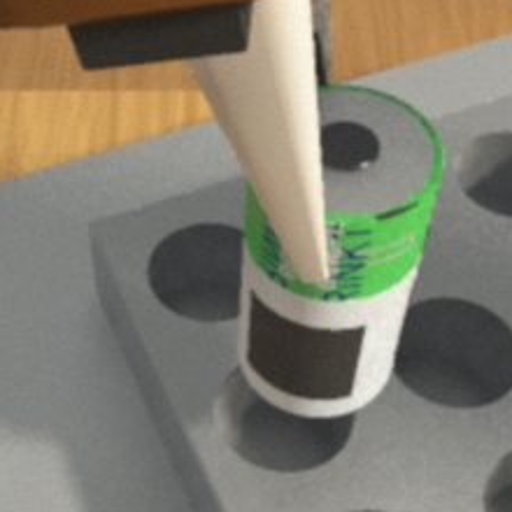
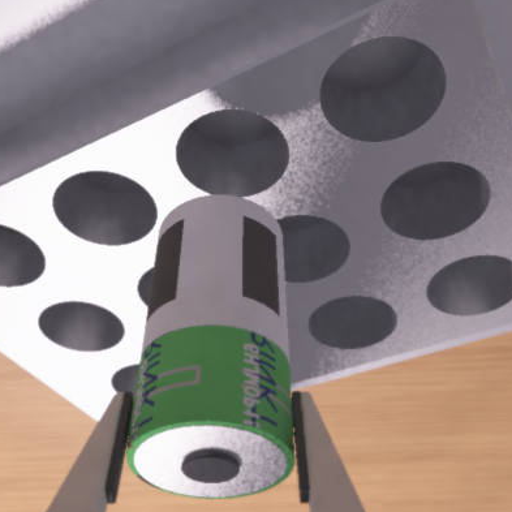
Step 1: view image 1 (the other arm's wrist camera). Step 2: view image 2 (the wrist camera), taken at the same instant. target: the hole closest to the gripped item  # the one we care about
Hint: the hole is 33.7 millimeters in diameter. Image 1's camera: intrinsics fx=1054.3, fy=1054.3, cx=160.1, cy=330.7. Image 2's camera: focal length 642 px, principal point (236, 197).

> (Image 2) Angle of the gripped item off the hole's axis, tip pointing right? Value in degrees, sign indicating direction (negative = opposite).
0

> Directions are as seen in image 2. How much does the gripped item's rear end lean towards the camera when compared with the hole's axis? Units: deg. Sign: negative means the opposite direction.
1

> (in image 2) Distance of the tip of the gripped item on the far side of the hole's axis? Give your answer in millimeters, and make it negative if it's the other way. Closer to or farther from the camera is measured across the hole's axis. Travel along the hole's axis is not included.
4.7

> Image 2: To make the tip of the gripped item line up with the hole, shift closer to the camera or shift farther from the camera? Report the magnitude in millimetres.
Closer, 4.7 mm
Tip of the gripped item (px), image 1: (314, 352)
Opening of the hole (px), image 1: (284, 410)
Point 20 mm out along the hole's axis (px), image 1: (290, 364)
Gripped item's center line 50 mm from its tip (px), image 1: (338, 193)
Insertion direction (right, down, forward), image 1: [0.02, 0.58, 0.82]
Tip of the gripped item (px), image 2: (220, 239)
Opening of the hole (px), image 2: (232, 156)
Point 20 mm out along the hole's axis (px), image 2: (230, 202)
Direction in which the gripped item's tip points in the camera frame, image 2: [0.01, -0.67, 0.74]
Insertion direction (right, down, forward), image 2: [0.02, -0.68, 0.73]
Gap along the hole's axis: 29.4 mm
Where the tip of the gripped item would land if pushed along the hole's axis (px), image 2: (223, 168)
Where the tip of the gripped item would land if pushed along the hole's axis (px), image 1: (302, 421)

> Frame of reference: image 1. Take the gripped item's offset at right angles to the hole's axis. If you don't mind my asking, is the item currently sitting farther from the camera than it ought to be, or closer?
closer

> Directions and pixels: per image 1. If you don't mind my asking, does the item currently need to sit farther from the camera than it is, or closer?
farther
